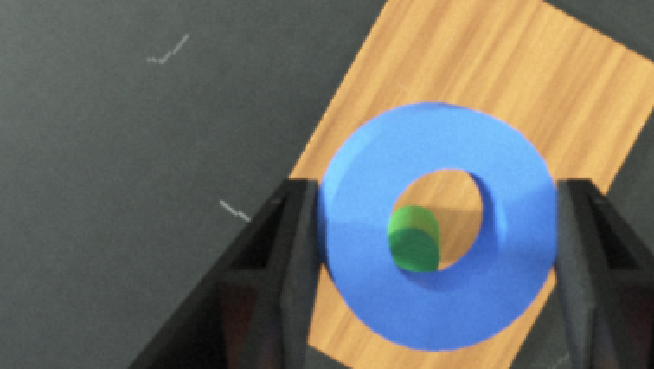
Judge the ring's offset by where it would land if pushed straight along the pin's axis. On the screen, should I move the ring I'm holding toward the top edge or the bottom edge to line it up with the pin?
bottom

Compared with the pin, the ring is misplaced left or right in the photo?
Right

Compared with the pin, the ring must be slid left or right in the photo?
Left

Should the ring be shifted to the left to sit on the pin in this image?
Yes

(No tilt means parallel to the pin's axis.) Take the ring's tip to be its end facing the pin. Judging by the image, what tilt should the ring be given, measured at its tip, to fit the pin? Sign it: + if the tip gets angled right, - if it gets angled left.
16°

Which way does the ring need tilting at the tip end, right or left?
Right
